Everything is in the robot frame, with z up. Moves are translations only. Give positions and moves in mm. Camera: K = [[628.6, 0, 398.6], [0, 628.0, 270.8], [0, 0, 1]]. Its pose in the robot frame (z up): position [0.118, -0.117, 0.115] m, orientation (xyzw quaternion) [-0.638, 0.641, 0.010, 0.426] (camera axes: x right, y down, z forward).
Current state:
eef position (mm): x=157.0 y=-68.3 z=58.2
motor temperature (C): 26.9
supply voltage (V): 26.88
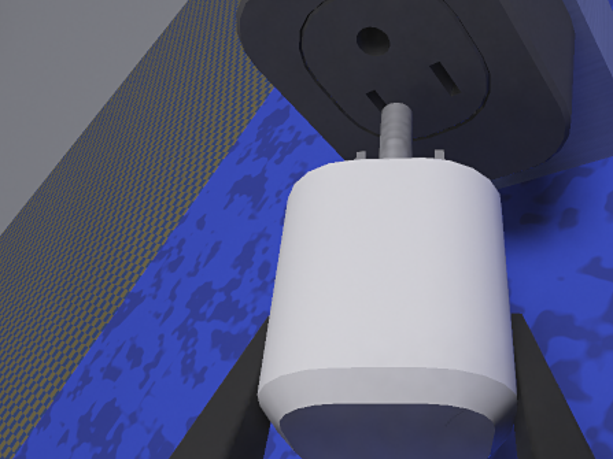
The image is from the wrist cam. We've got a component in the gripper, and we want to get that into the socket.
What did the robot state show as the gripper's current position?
x=157.0 y=-68.3 z=58.2
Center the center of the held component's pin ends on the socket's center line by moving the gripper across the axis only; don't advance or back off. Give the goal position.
x=157.0 y=-70.3 z=65.0
